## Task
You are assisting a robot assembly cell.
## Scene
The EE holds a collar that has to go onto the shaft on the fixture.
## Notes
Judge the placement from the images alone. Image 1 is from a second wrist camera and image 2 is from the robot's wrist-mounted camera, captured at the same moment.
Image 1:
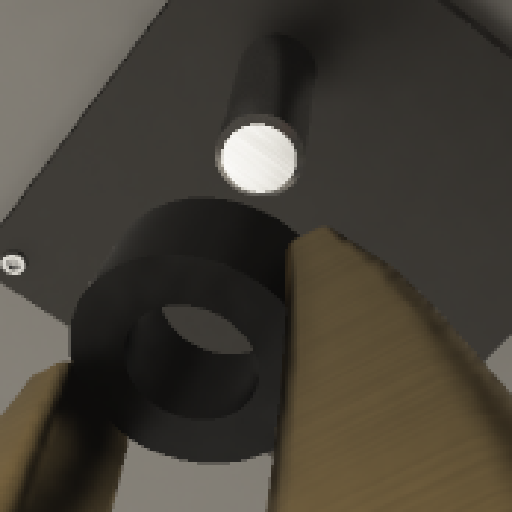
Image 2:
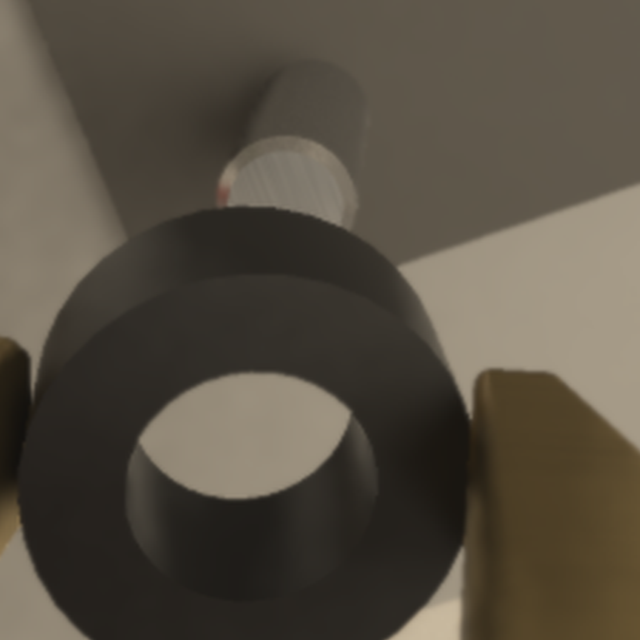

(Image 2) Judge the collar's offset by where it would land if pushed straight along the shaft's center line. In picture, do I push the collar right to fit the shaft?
No
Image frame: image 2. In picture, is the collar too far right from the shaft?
Yes
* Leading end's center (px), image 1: (220, 300)
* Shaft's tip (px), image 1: (259, 158)
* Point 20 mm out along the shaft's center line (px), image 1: (245, 222)
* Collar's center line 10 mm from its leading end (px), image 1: (197, 351)
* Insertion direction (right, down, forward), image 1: [0.03, -0.47, 0.88]
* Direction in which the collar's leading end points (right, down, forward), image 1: [0.18, -0.51, 0.84]
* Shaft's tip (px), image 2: (285, 206)
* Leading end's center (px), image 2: (242, 397)
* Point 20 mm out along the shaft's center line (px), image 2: (263, 280)
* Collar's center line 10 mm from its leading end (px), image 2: (250, 469)
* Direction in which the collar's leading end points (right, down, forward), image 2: [-0.14, -0.24, 0.96]
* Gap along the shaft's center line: 40.7 mm
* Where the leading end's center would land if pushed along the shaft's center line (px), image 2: (291, 215)
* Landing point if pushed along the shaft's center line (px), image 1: (252, 156)
